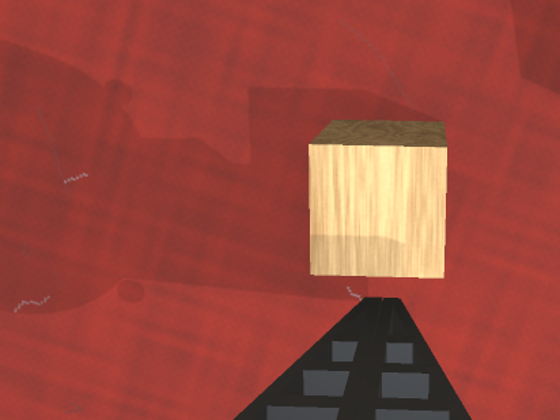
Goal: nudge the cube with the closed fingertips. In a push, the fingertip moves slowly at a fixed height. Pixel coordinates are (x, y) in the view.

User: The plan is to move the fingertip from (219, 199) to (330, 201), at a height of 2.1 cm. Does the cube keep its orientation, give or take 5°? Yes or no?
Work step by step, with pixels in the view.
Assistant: In the view, it goes mostly right.
The center of mass is at (383, 191). Projected to the push's height, it's at (380, 202).
The push's line passes through the center of mass.
Pushing right, through the center of mass, slides it with almost no turn.
Answer: Yes
